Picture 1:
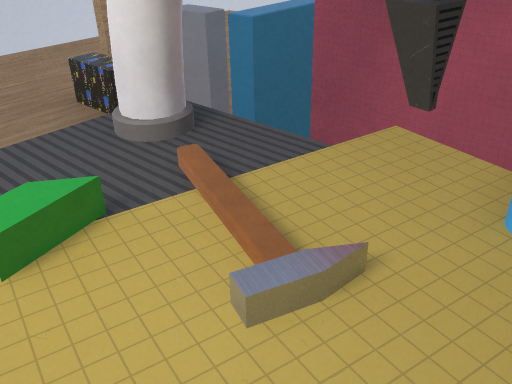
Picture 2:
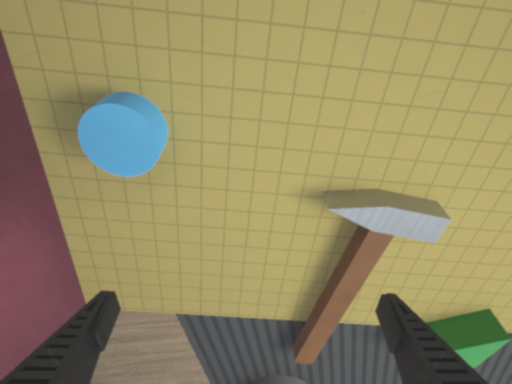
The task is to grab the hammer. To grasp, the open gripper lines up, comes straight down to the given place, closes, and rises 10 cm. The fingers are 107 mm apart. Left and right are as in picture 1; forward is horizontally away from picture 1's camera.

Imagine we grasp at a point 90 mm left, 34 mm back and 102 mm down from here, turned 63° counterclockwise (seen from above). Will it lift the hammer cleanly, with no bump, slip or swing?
Yes
